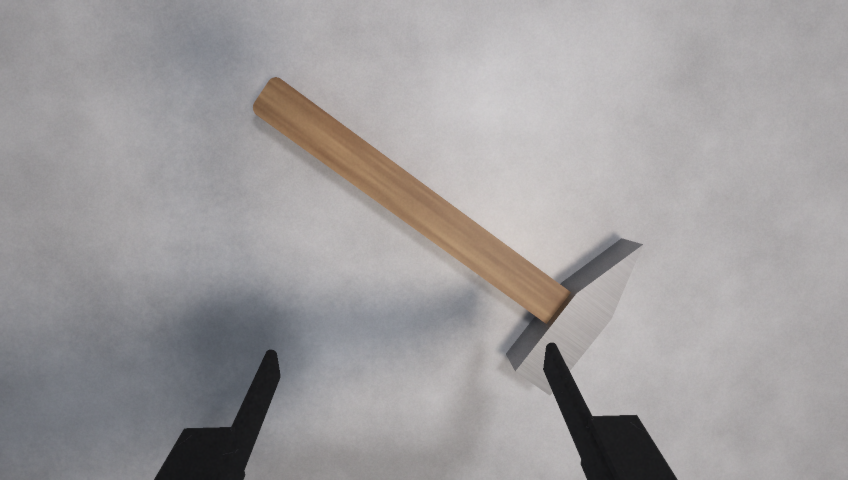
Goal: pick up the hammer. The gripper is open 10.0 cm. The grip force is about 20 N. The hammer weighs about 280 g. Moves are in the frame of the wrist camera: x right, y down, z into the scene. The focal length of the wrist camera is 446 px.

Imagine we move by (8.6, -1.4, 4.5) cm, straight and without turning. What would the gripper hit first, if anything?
Nothing

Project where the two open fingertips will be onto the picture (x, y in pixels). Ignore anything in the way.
(491, 308) and (698, 304)

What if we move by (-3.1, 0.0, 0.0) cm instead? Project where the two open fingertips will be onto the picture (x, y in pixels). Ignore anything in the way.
(196, 365) and (463, 358)

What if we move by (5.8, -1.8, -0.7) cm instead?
(435, 321) and (710, 315)

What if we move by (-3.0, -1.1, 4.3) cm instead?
(245, 315) and (457, 310)

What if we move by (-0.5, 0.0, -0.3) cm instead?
(263, 367) and (534, 360)

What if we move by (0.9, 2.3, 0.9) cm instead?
(308, 416) and (559, 408)

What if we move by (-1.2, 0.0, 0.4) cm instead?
(251, 362) and (512, 355)
